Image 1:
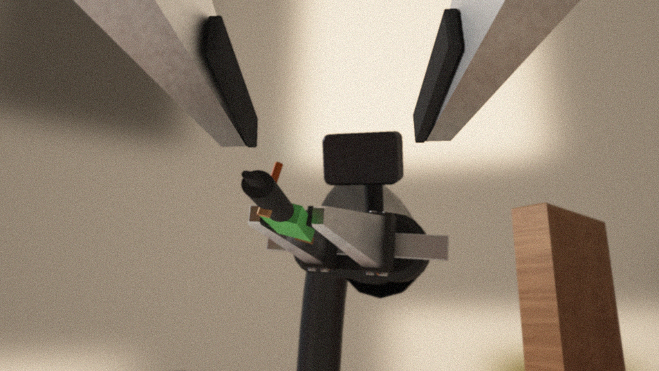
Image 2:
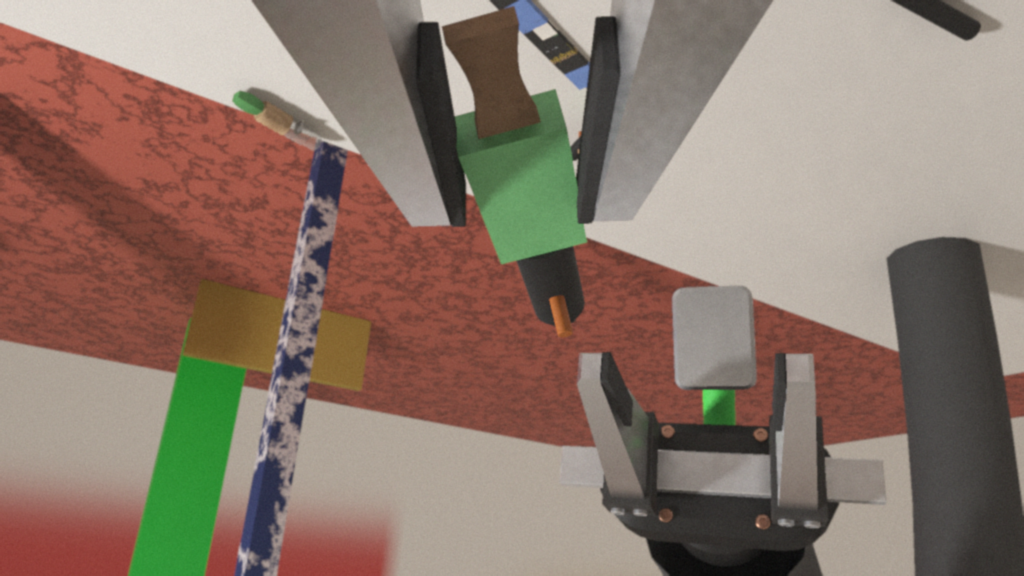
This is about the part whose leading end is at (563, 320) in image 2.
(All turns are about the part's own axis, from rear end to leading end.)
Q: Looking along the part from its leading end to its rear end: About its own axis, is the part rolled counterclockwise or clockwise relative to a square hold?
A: clockwise
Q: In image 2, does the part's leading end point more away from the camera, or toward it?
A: away
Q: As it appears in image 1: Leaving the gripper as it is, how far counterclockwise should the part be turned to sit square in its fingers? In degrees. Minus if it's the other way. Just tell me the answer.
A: 10.1
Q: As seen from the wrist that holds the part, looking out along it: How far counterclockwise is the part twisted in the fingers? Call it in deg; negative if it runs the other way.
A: 10.1
